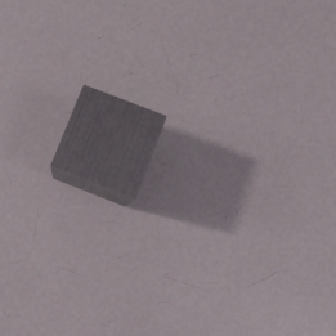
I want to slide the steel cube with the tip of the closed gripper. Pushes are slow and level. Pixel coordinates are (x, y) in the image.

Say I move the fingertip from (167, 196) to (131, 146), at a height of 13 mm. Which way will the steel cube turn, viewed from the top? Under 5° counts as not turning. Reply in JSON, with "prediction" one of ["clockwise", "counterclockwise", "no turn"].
{"prediction": "counterclockwise"}
